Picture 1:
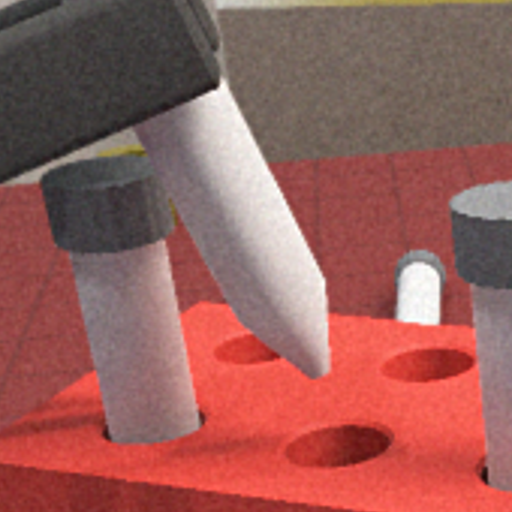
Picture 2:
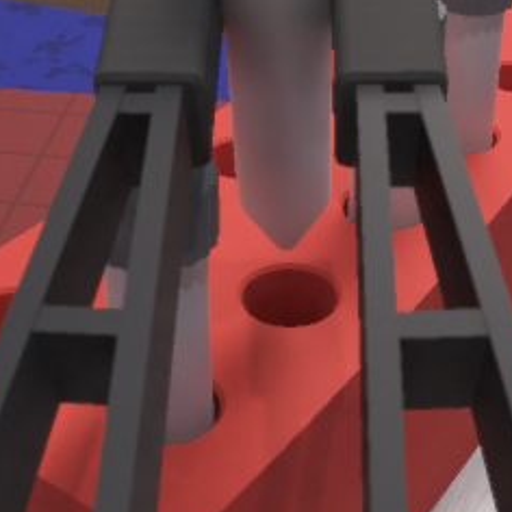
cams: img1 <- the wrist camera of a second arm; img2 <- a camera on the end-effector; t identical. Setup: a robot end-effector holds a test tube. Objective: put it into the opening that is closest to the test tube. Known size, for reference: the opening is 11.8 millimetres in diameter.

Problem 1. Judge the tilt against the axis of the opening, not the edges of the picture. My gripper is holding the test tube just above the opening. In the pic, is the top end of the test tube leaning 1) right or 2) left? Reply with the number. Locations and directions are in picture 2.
2
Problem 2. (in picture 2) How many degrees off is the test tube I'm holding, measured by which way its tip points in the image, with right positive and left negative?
2°
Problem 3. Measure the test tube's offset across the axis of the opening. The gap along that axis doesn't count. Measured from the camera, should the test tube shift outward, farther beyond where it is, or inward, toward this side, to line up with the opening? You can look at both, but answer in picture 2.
Outward
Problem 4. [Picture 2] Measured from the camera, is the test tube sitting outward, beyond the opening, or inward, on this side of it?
Inward
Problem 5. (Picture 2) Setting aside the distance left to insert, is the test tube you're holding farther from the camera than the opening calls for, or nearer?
Nearer
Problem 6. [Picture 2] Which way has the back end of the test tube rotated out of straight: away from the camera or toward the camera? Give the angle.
Toward the camera, 18°
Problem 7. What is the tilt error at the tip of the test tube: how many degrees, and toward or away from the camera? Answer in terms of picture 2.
18° away from the camera
